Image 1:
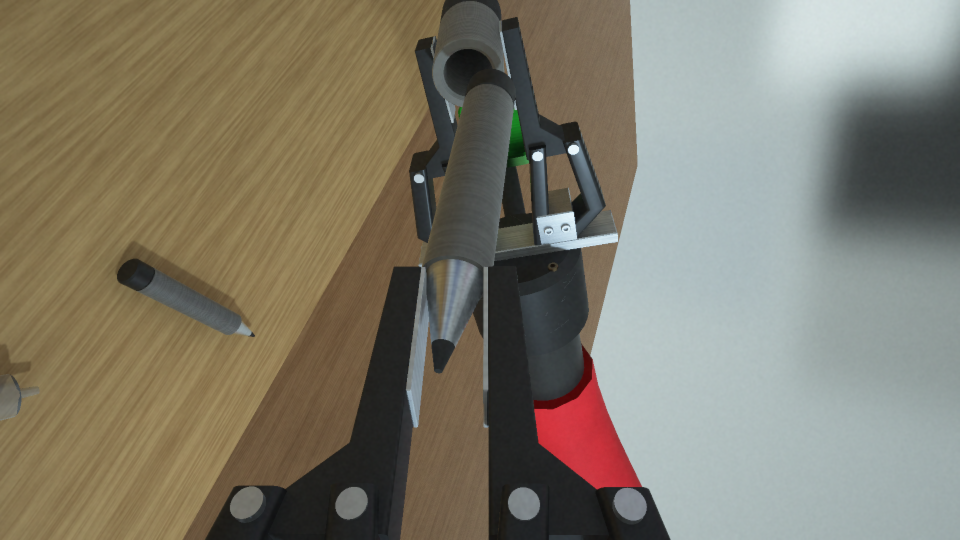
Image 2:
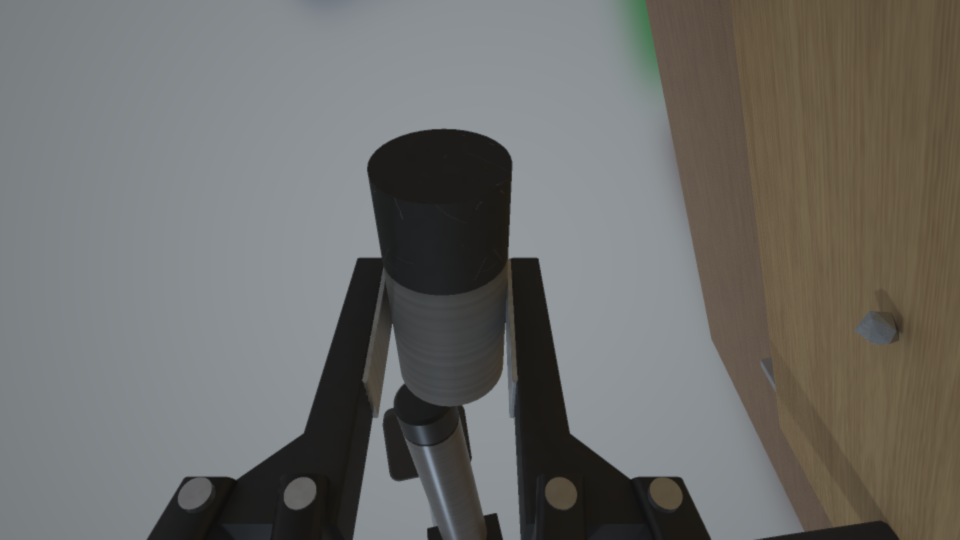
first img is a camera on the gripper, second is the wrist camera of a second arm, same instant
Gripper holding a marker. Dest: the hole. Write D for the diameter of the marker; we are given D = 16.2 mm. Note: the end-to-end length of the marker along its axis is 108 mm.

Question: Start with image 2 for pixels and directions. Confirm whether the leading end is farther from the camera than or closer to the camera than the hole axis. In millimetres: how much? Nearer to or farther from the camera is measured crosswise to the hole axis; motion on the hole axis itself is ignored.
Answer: closer, 0.2 mm
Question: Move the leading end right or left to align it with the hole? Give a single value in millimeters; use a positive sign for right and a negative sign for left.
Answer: +8.2
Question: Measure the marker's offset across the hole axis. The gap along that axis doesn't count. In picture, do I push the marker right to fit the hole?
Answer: Yes
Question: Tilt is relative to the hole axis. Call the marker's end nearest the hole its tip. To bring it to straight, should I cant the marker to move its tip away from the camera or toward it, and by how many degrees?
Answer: Tip toward the camera, 2°
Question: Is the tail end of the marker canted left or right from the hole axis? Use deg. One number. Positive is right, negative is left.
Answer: +6
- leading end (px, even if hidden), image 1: (491, 90)
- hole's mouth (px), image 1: (468, 74)
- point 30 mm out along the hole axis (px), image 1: (465, 117)
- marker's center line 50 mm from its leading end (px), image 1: (473, 184)
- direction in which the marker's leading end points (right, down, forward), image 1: [0.11, -0.73, 0.67]
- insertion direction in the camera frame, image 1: [0.01, -0.70, 0.71]
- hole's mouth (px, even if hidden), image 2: (452, 362)
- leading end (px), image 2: (422, 396)
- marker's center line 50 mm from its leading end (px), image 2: (451, 488)
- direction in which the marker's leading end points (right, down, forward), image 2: [-0.11, -0.76, -0.64]
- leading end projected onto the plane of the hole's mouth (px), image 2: (419, 367)
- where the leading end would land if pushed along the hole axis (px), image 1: (491, 73)
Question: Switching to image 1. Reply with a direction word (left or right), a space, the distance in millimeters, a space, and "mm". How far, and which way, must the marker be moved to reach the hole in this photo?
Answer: left 8.1 mm
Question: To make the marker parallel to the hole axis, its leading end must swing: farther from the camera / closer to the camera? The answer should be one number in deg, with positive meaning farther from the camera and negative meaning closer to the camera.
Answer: +3
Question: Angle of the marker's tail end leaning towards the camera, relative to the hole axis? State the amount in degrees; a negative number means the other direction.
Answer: -3
